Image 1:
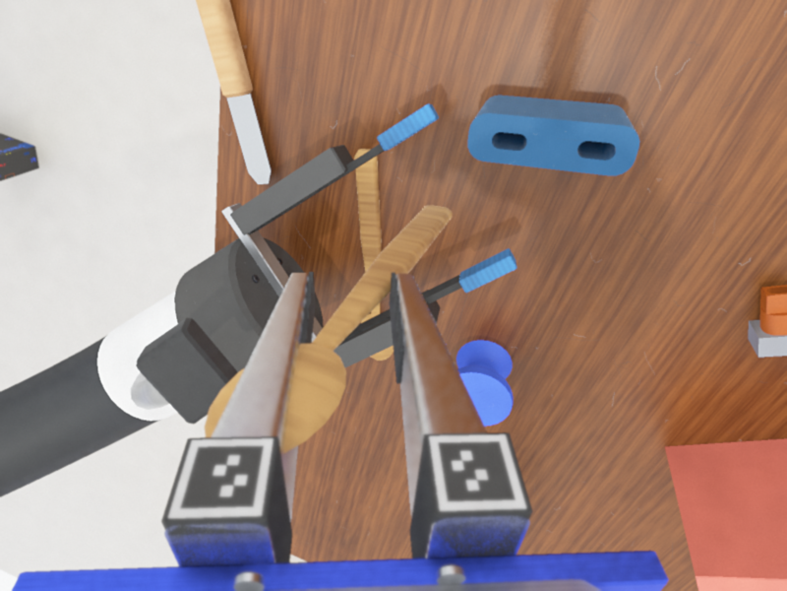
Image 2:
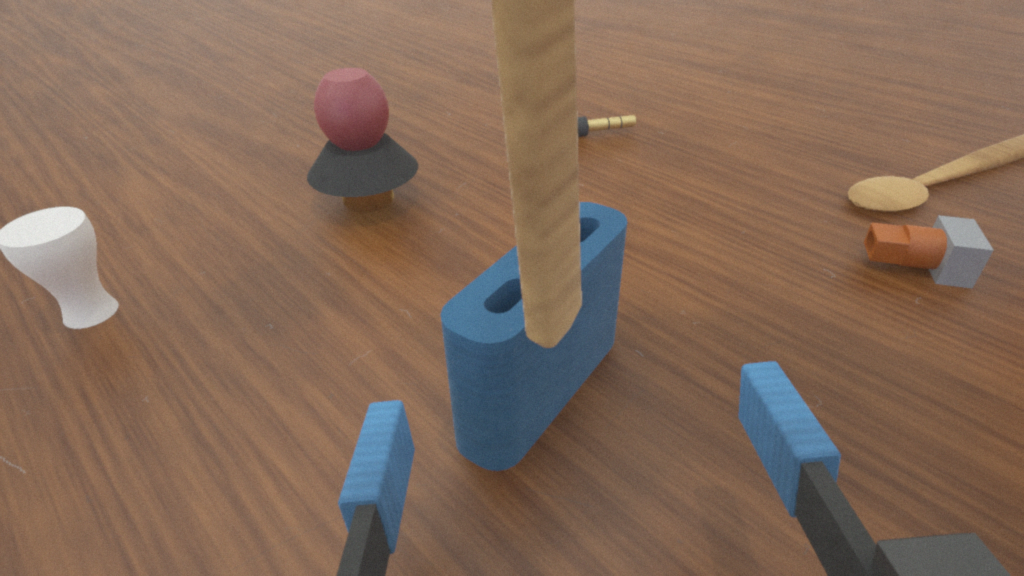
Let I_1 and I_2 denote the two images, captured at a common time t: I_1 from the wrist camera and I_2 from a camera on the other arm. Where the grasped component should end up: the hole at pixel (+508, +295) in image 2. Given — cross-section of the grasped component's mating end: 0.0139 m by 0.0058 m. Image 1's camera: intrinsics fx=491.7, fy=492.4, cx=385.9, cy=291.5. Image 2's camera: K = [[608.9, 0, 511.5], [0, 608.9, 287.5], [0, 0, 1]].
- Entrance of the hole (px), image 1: x=509, y=141
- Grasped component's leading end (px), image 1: x=439, y=210
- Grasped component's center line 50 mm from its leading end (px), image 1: x=403, y=252
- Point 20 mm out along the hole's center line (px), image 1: x=505, y=153
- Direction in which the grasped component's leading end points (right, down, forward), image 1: [0.36, -0.46, 0.81]
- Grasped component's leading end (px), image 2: x=555, y=332
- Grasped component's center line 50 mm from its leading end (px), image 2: x=538, y=65
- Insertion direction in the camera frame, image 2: [0.02, 0.79, 0.61]
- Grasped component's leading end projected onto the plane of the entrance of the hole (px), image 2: x=553, y=406
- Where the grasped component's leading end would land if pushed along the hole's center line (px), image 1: x=447, y=195
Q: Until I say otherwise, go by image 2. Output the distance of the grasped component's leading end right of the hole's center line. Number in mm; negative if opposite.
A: 10
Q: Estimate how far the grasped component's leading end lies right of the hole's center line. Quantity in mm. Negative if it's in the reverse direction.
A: 10
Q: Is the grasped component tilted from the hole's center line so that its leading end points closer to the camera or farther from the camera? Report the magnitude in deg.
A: Farther, 3°
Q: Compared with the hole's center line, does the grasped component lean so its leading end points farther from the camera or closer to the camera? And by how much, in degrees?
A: Farther, 3°
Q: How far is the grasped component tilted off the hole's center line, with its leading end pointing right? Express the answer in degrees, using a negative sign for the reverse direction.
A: 4
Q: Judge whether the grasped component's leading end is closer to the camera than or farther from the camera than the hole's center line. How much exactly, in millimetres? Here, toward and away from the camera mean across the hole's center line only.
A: Closer, 37 mm
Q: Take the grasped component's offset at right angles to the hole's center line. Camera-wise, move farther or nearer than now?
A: Farther
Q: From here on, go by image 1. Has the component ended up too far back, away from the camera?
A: Yes
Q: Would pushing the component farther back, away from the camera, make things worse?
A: Yes
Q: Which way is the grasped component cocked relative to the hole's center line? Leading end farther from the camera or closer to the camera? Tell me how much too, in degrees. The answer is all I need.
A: 0°
